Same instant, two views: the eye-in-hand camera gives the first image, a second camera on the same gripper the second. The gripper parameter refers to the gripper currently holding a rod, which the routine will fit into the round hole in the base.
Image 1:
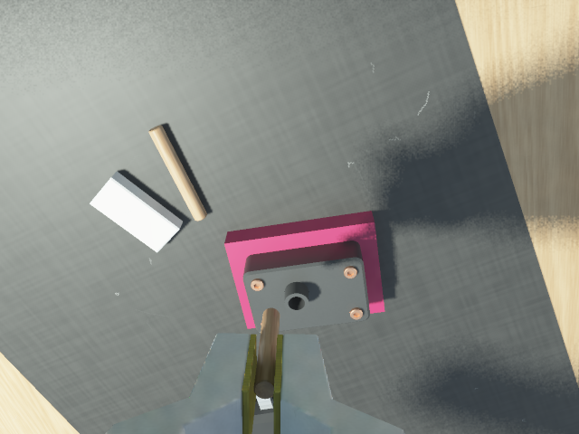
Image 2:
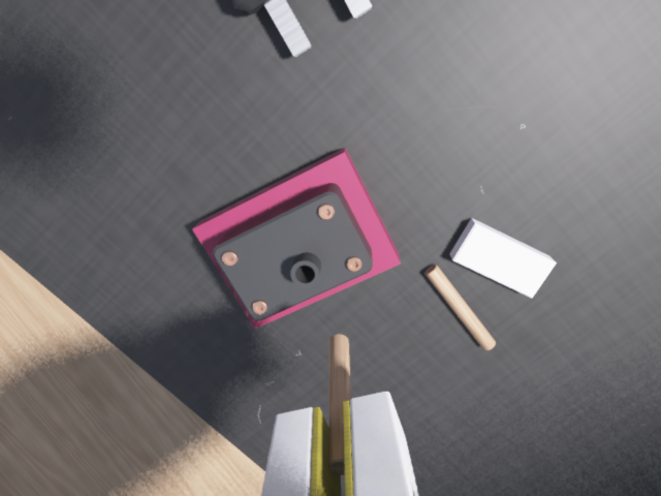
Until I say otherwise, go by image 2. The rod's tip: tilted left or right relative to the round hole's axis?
Left

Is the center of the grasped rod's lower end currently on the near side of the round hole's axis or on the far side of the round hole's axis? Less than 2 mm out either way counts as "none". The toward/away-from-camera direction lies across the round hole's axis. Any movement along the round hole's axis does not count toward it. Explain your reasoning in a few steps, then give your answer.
Image 2: tip at (338, 340), round hole at (305, 274)
Image 1: tip at (271, 315), round hole at (296, 303)
Let g be the gap along the axis, d the offset away from image 2's camera, and s the offset to the right in image 2
s ≈ 13.1 mm
In image 2 it looks 16.2 mm out along the axis: 0.41 g + 0.91 d - 0.09 s = 16.2
In image 1 it looks 3.9 mm out along the axis: 0.61 g - 0.72 d - 0.34 s = 3.9
Solving: g = 23.7 mm, d = 8.4 mm
=> Far side

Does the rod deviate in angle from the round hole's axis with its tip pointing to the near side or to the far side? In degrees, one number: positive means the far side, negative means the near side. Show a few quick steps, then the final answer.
If it were straight, the rod would be seen about 31° from end-on
It's seen about 42° from end-on
Its back end leans 42 - 31 = 11° to the far side, so its tip points to the near side
=> -11

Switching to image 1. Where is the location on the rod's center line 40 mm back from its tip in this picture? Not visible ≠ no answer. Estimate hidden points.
(264, 388)

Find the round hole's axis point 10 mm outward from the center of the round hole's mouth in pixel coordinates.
(296, 320)

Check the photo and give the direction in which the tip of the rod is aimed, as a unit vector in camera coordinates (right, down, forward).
[0.01, -0.27, 0.96]

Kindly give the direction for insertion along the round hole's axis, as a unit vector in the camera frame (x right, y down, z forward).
[0.02, -0.46, 0.89]

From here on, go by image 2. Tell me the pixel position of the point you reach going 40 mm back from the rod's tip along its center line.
(341, 464)

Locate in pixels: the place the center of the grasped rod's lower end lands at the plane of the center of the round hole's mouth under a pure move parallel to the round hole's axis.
(341, 303)

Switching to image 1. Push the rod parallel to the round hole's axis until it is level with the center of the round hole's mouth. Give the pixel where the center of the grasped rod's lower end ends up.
(274, 274)

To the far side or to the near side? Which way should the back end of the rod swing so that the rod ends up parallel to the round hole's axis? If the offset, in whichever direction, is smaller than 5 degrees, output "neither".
Far side

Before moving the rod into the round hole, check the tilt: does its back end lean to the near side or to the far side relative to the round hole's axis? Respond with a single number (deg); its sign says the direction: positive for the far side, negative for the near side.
-12
